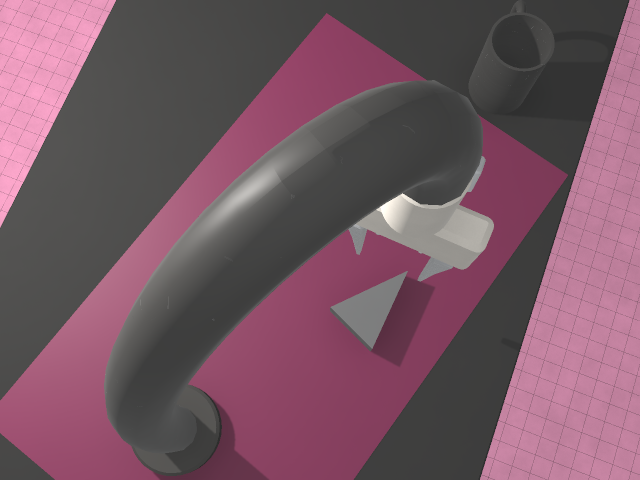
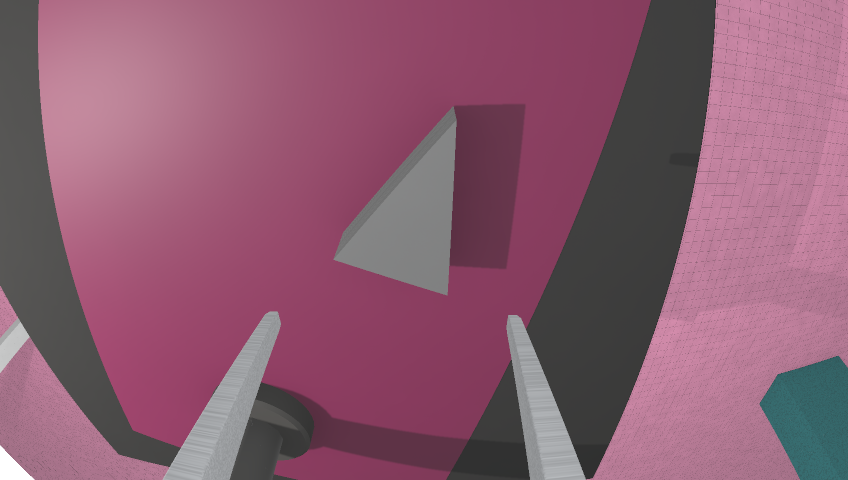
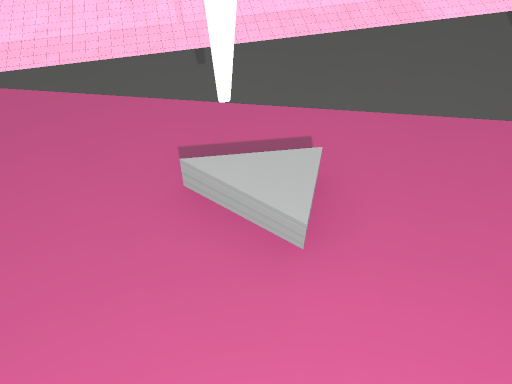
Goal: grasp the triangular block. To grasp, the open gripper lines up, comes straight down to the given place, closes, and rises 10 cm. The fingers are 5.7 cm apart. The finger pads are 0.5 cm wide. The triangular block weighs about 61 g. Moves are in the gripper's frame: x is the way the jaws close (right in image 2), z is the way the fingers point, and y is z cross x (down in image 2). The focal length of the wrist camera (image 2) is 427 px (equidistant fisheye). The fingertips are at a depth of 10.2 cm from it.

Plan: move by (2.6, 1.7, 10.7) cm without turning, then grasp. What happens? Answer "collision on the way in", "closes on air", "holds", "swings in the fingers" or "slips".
collision on the way in
